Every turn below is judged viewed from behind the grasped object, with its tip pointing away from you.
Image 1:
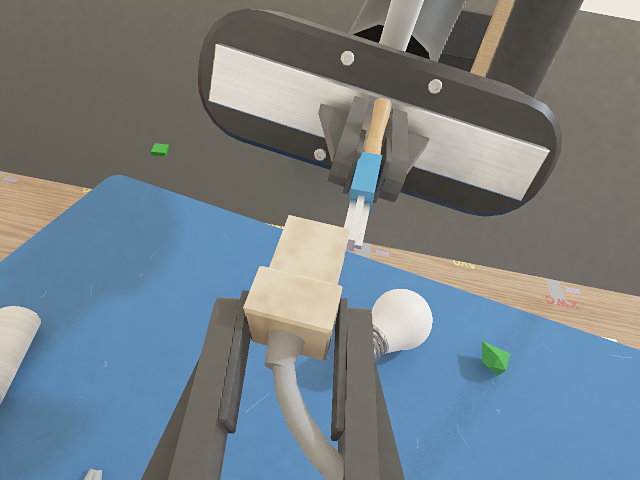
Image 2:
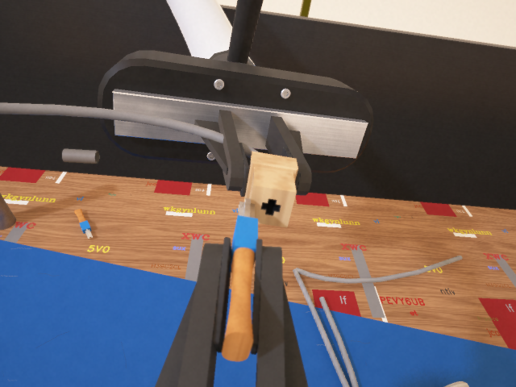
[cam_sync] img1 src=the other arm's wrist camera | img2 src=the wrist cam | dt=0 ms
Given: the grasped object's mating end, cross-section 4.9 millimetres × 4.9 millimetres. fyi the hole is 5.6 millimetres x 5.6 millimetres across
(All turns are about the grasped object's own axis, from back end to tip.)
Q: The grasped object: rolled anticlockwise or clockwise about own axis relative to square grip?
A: Clockwise
